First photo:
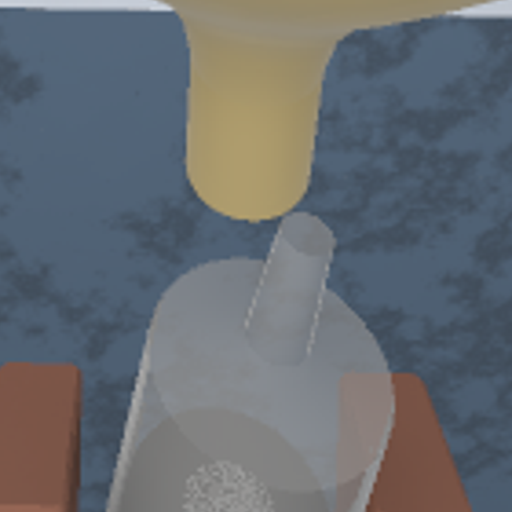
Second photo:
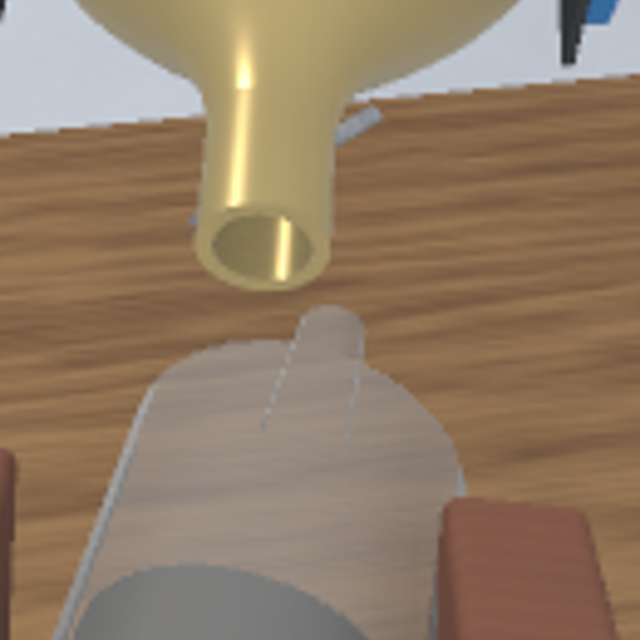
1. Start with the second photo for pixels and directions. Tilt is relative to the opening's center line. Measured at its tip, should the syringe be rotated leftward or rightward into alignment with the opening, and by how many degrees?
Leftward, 9°
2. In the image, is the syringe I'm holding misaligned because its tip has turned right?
Yes
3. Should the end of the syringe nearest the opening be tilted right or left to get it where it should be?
left
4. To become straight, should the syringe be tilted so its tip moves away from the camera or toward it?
It should be tilted so its tip moves toward the camera.
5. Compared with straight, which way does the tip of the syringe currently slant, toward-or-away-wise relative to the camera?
Away from the camera
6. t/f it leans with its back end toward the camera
true
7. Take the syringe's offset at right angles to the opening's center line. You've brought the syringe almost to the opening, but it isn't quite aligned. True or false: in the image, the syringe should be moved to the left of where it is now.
True
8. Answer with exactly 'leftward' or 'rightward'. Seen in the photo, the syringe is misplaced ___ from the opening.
rightward
